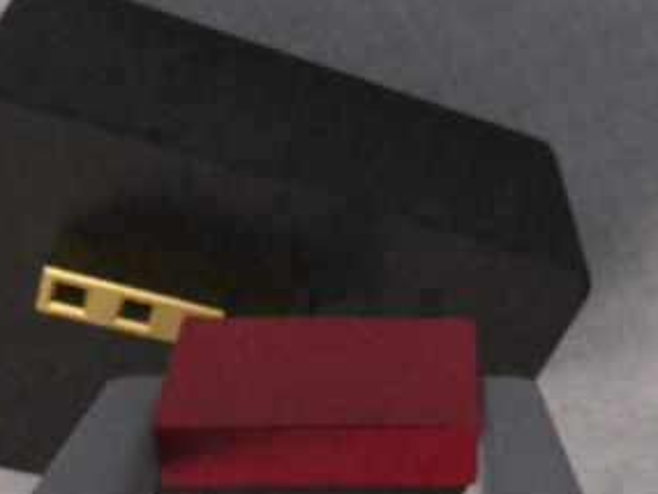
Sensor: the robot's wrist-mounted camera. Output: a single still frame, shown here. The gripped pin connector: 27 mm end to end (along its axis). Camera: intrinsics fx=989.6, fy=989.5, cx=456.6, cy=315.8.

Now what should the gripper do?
Swing the gripped pin connector's rear end 3° to the right, pivoting on its leading end. Twist it 22° clockwise, as seen from its rear end. Shift the gripped pin connector 20.2 mm to the left and 8.5 mm away from the viewer. Then slide it straight in.
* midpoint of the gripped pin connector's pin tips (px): [337, 296]
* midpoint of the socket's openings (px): [168, 322]
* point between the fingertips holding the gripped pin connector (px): [325, 390]
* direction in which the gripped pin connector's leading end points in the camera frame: [-0.02, -0.63, 0.77]
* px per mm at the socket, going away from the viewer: 5.9
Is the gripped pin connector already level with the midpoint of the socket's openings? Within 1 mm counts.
yes
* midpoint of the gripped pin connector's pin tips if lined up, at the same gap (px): [167, 326]
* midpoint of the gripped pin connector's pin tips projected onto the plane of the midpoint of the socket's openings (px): [338, 291]
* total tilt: 3°
